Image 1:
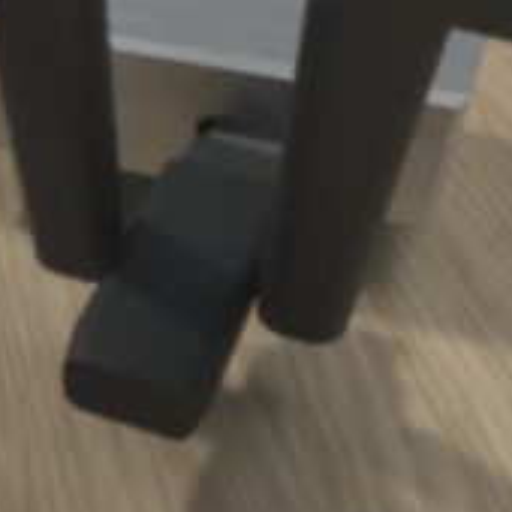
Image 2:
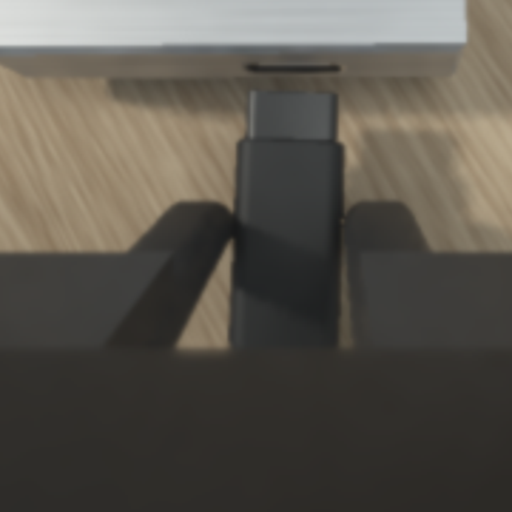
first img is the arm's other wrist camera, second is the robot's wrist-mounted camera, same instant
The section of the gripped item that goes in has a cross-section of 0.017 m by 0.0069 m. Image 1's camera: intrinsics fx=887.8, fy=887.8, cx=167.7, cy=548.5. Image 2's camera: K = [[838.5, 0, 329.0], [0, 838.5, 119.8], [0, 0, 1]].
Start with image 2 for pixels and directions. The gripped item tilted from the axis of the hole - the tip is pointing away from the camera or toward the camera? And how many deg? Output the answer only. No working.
toward, 2°
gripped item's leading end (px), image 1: (240, 165)
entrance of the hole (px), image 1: (249, 147)
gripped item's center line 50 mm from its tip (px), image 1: (128, 398)
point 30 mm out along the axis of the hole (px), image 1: (193, 266)
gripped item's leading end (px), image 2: (293, 93)
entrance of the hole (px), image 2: (293, 68)
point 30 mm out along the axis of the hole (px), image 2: (290, 229)
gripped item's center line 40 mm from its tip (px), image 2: (285, 312)
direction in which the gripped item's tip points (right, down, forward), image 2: [0.03, -0.99, 0.12]
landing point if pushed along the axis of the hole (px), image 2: (293, 68)
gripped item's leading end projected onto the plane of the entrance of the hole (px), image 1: (249, 147)
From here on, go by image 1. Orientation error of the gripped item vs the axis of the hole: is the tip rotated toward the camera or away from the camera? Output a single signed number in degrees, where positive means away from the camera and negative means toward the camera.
-2
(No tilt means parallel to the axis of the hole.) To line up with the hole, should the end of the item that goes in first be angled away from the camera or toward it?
away
